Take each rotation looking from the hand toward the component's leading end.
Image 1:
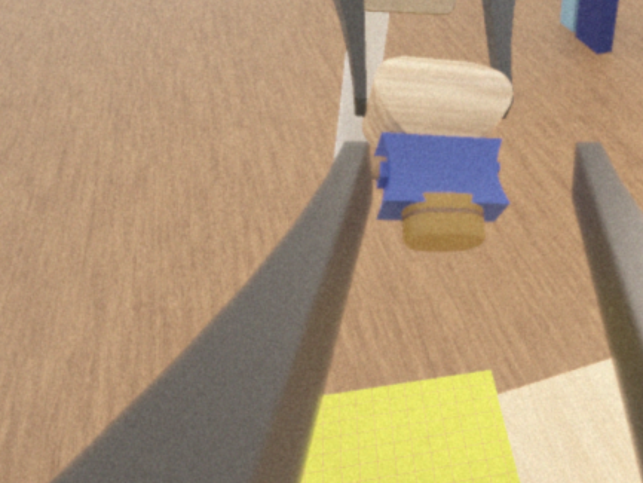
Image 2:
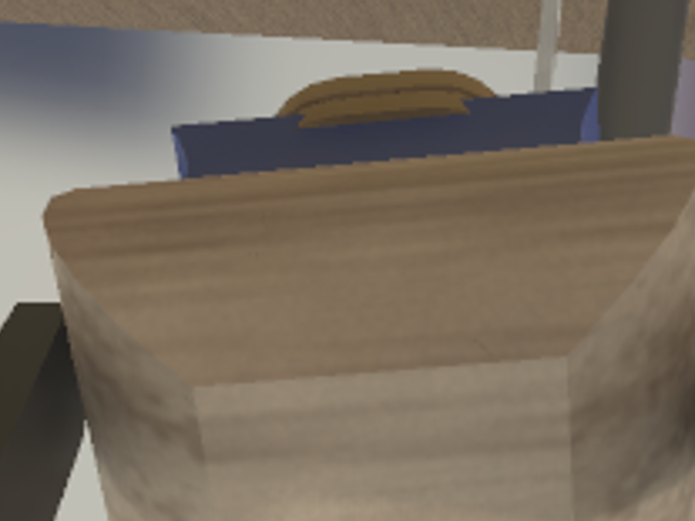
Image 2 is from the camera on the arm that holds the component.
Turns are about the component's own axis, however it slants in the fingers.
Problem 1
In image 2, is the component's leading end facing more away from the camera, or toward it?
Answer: Away
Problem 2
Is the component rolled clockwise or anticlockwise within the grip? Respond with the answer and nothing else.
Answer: Anticlockwise
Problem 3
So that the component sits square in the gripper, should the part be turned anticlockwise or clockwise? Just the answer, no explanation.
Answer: Clockwise
